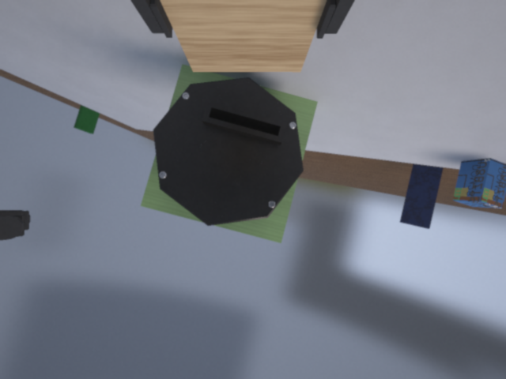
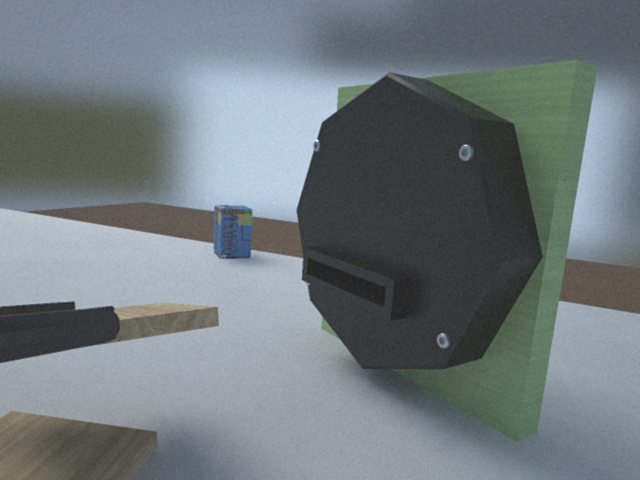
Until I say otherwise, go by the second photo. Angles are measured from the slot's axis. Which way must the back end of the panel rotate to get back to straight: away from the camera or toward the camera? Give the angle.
Away from the camera, 2°
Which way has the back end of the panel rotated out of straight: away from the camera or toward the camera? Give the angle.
Toward the camera, 2°
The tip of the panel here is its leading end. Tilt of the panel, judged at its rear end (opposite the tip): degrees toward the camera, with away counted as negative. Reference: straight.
2°
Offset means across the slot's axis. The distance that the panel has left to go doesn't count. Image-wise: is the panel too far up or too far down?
Too far down
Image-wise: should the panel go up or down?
Up
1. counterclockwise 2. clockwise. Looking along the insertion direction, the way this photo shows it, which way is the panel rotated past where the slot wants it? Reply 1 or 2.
1
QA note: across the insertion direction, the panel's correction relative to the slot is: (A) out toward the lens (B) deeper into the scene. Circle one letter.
A
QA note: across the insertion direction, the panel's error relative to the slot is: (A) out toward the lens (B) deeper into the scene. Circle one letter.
B
